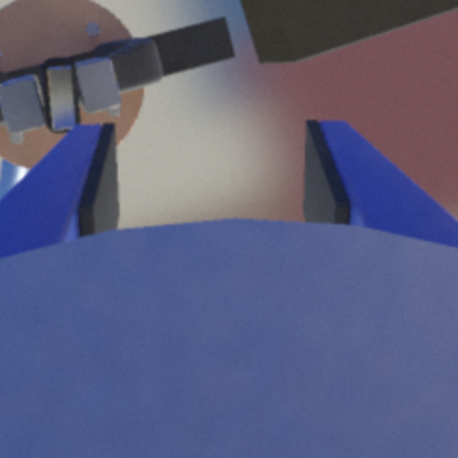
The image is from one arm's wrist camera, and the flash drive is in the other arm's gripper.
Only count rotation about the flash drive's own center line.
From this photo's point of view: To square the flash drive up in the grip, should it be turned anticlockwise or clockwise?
anticlockwise
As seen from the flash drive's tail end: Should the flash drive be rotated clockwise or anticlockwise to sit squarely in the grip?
clockwise
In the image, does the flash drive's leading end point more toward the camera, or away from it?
toward
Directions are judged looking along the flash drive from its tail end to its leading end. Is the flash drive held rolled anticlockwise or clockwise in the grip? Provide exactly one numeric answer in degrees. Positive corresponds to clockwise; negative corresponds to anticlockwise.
-10
